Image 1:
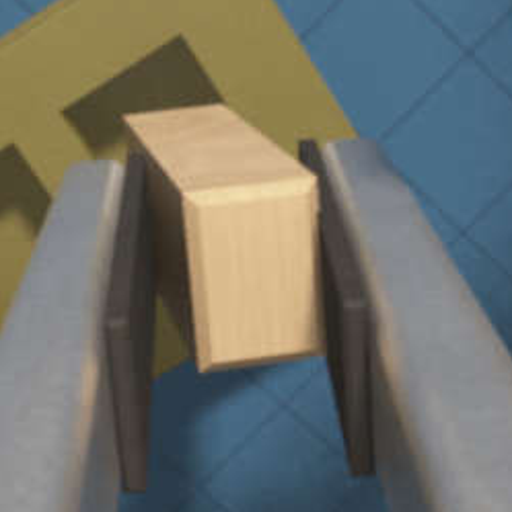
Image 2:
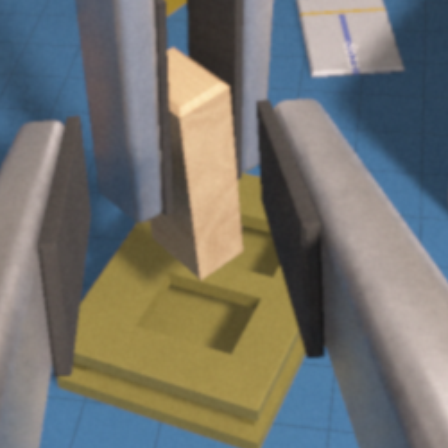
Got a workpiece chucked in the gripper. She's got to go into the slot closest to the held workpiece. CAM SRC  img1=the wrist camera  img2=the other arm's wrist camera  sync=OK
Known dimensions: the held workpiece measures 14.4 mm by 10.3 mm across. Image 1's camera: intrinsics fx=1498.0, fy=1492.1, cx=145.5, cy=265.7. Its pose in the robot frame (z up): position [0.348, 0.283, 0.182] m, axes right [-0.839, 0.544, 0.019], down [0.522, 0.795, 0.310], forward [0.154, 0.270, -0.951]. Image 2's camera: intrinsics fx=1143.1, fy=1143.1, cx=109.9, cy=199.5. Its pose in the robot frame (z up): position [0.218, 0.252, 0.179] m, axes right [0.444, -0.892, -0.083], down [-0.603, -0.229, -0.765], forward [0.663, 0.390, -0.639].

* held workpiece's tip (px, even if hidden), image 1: (178, 177)
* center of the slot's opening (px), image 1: (168, 146)
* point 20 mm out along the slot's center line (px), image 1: (175, 191)
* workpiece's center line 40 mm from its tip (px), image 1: (252, 270)
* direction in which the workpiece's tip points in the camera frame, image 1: [-0.12, -0.24, 0.96]
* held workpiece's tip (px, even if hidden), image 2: (197, 247)
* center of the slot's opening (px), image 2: (199, 311)
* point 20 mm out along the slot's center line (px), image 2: (195, 238)
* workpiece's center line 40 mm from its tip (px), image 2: (177, 89)
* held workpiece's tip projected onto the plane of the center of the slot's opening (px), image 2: (200, 316)
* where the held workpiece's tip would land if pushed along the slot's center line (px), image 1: (171, 136)
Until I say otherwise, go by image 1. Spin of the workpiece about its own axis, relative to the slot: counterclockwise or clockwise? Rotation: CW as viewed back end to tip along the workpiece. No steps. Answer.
clockwise
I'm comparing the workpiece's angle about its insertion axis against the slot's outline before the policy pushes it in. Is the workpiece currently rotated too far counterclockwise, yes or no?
No.
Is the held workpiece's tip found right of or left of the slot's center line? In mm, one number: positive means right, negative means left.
0
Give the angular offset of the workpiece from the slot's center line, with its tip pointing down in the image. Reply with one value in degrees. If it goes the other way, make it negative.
+4
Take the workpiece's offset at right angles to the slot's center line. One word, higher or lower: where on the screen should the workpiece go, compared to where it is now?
lower
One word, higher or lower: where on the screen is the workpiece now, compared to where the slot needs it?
higher
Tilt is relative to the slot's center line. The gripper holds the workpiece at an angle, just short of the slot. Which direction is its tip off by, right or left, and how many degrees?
Left, 6 degrees
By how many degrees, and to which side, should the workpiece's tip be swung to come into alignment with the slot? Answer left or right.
6 degrees, right
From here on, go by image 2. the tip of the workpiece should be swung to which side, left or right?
left
